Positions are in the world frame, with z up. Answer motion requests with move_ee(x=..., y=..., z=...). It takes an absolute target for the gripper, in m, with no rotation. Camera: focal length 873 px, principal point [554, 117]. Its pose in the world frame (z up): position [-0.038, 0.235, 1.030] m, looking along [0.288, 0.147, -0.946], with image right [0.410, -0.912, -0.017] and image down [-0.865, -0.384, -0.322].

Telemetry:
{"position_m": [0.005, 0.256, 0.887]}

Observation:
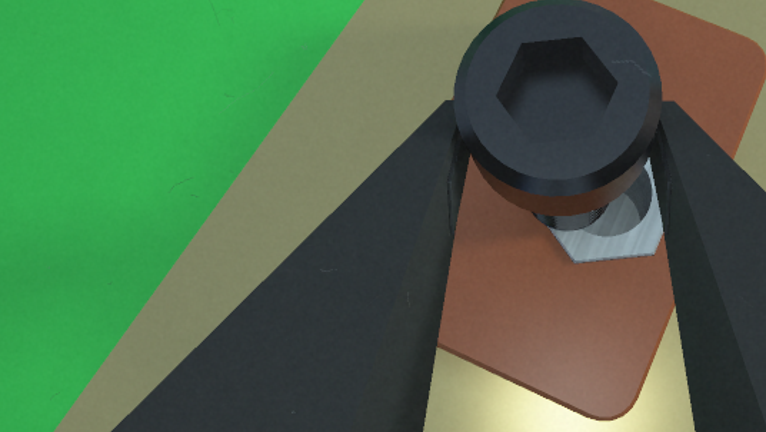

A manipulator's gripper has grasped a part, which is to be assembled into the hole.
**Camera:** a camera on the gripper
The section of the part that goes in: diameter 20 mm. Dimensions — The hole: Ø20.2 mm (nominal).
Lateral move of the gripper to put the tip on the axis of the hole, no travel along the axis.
move_ee(x=0.008, y=0.248, z=0.887)
